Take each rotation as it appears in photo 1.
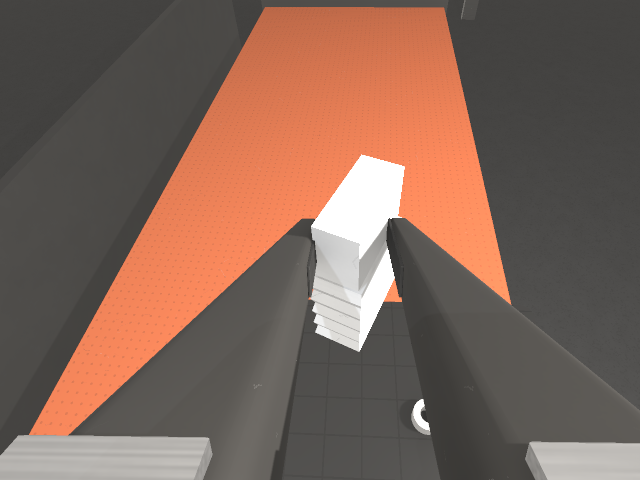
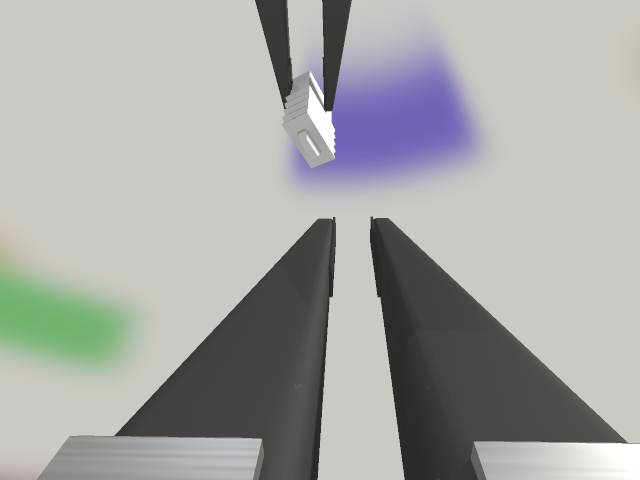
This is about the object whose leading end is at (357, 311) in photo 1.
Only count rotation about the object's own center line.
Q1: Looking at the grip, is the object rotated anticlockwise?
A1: No
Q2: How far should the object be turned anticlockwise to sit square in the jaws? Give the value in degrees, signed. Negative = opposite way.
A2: 25.3
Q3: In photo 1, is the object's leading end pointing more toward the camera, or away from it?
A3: Away
